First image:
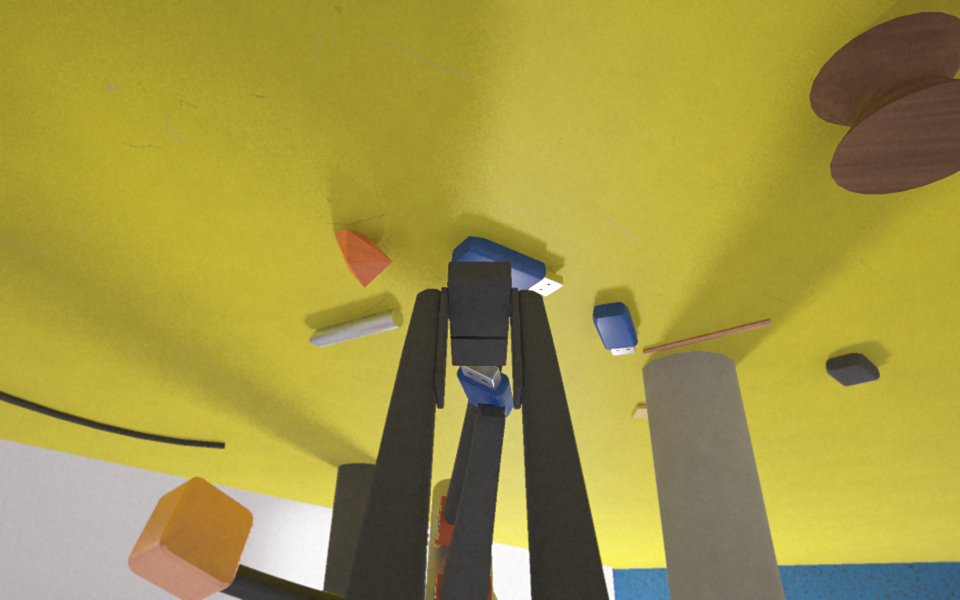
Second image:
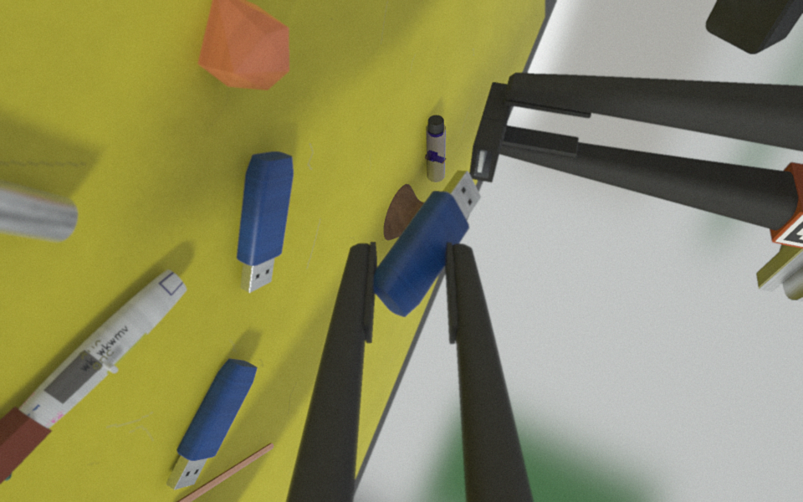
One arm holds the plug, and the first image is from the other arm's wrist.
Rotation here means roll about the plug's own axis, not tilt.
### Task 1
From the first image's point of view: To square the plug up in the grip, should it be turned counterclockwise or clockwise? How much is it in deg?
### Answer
33° counterclockwise
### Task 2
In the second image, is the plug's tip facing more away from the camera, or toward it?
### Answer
away
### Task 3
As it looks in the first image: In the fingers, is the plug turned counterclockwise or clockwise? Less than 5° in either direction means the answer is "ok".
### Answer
clockwise
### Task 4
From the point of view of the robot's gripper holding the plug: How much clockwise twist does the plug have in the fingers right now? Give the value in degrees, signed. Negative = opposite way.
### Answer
-33
